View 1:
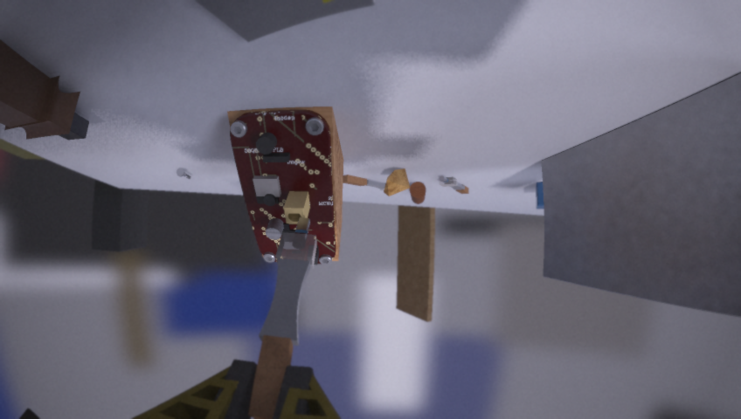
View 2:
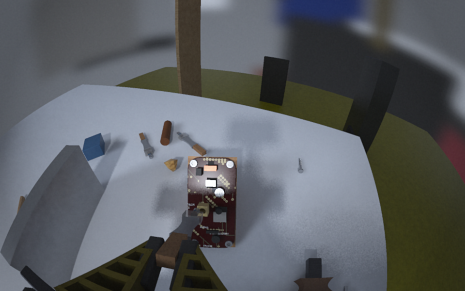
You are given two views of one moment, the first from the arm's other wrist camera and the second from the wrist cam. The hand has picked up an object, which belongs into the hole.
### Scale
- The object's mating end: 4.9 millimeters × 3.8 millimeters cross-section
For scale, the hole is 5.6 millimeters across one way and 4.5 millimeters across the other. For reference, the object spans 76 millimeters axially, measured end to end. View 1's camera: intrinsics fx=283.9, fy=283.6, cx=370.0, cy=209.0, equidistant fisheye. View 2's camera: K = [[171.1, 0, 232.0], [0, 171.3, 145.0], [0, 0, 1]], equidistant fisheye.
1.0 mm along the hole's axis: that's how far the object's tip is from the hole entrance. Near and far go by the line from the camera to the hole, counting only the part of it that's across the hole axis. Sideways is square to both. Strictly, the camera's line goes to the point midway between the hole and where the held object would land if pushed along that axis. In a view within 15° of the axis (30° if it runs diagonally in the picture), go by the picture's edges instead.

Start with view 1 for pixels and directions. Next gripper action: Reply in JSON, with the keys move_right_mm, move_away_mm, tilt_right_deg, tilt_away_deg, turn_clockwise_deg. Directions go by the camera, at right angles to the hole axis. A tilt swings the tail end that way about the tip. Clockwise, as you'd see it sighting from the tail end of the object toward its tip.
{"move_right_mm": -4.3, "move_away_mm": 0.5, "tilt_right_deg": 0, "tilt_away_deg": 0, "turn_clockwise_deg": -3}
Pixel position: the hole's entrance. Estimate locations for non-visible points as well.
(294, 216)
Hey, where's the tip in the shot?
(304, 220)
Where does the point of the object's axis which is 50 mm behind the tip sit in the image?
(280, 332)
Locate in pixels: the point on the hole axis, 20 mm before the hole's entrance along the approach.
(284, 252)
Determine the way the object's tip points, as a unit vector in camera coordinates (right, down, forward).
[-0.02, -0.62, 0.79]
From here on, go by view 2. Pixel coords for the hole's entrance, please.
(202, 211)
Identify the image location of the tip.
(196, 210)
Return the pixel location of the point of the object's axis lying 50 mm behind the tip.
(181, 236)
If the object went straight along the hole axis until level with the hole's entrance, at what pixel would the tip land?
(197, 210)
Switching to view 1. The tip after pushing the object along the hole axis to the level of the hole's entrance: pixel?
(304, 218)
